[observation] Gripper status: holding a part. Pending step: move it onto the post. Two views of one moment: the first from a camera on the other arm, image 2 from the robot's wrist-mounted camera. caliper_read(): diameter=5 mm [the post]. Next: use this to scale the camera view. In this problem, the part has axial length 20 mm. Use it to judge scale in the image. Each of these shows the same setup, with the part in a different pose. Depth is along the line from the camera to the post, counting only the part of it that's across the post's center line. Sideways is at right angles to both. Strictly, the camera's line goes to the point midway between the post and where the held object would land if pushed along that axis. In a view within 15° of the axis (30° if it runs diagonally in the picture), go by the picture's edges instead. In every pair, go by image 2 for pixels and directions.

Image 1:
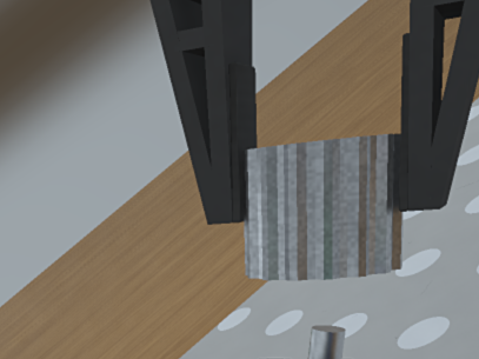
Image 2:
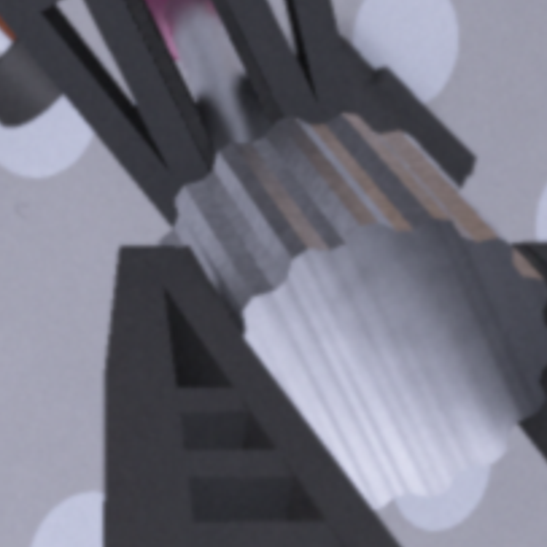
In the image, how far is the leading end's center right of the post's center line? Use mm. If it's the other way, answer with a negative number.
0.9

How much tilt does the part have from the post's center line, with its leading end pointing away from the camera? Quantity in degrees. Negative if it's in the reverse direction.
-4

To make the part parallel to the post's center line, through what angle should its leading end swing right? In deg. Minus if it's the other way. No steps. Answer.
6
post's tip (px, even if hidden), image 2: (258, 174)

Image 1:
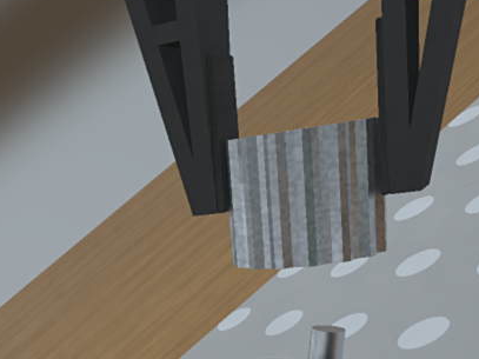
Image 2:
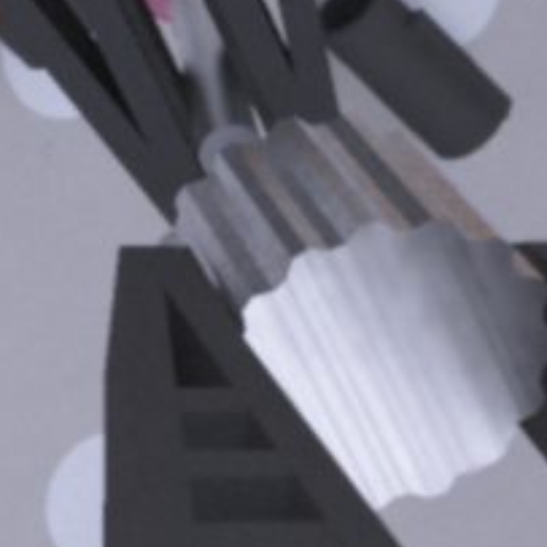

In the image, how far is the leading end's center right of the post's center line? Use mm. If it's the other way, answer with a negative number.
3.4

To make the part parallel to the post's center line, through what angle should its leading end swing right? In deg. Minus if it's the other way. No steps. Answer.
9
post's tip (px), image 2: (231, 153)

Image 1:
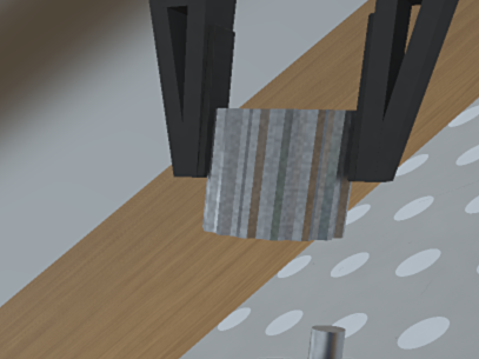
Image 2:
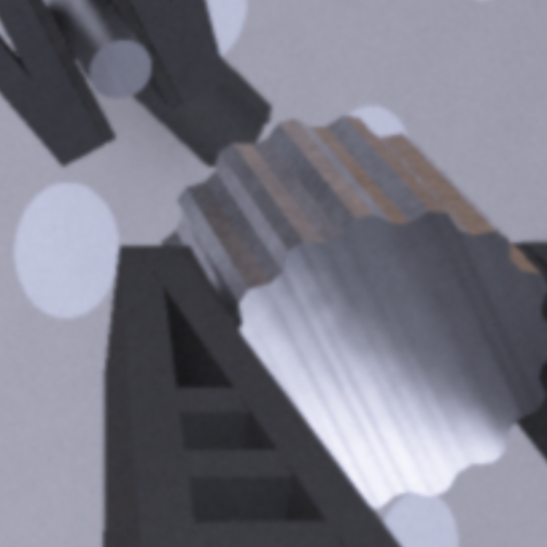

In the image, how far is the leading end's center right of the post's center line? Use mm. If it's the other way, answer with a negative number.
13.1

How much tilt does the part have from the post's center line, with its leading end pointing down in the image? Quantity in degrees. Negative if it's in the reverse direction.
0

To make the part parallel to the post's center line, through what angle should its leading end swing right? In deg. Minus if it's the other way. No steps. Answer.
-1
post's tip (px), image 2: (120, 69)

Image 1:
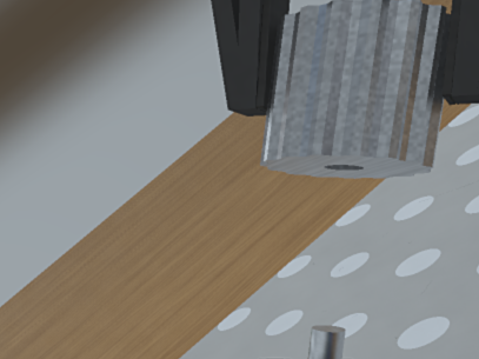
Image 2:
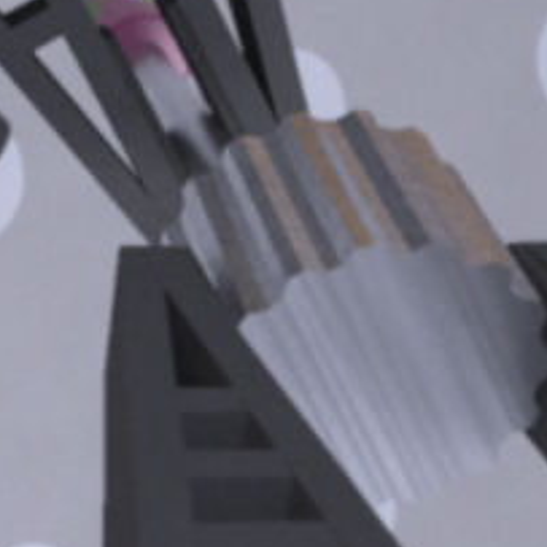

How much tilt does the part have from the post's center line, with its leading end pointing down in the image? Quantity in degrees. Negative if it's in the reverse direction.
-10
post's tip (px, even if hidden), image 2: (235, 193)

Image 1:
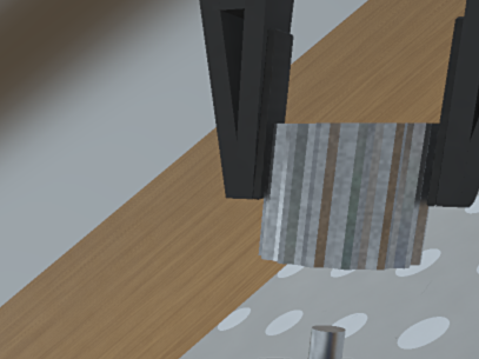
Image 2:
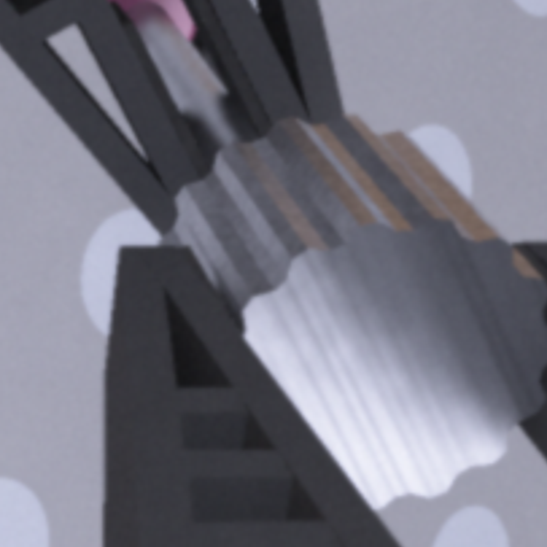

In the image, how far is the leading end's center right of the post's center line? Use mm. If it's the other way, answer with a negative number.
0.0

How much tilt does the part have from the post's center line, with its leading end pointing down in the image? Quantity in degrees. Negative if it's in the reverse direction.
0

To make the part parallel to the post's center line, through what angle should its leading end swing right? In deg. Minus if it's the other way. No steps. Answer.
0
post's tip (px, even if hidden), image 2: (265, 196)
